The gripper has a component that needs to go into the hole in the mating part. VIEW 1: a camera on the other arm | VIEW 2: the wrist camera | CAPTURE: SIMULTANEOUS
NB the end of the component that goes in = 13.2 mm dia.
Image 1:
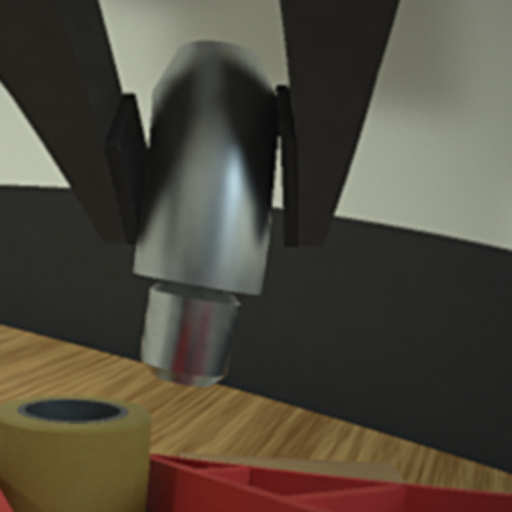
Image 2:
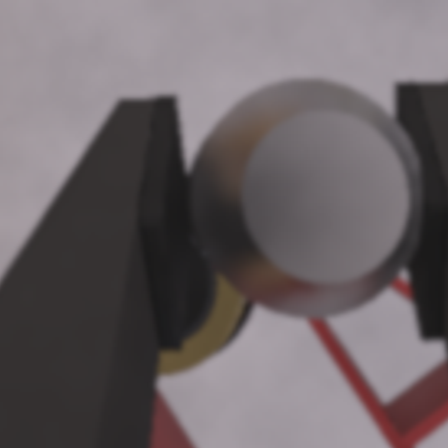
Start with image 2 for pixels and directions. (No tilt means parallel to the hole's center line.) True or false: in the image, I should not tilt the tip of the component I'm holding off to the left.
True
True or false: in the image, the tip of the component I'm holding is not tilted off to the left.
False
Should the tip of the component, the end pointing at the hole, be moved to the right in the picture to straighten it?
Yes
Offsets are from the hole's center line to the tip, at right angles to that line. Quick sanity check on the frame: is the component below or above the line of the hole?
Above
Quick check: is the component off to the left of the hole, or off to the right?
It's off to the right.
